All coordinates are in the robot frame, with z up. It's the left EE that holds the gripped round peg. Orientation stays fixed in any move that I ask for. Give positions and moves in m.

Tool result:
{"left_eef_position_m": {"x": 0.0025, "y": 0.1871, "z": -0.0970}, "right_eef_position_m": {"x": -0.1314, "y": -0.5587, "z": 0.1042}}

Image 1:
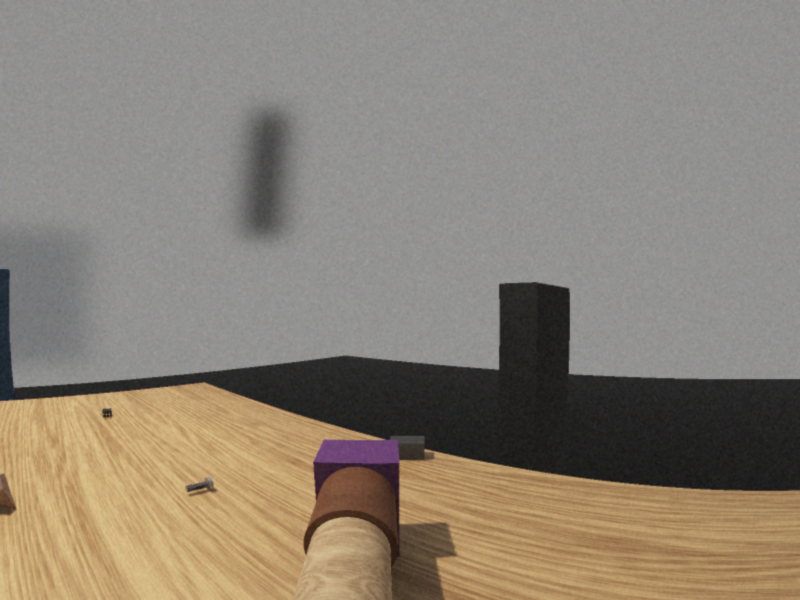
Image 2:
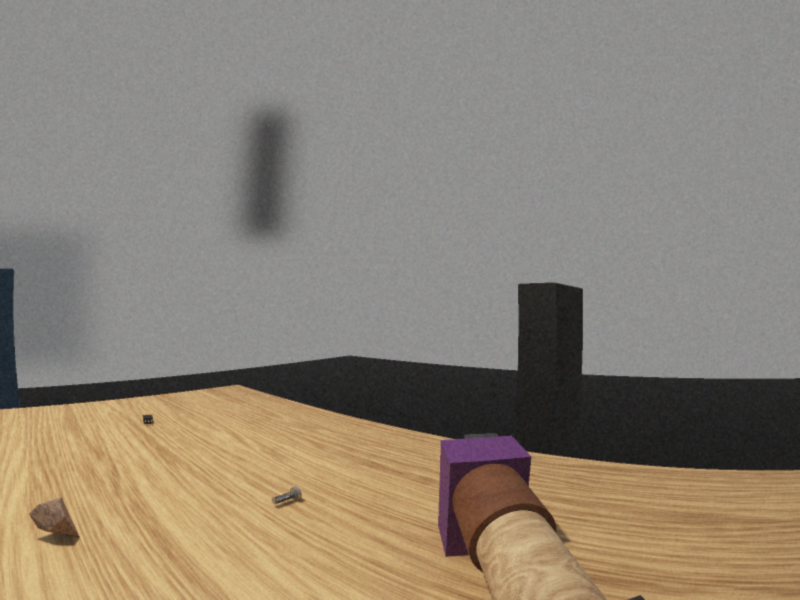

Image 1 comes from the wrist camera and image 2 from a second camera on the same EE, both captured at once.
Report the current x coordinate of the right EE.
-0.1314 m
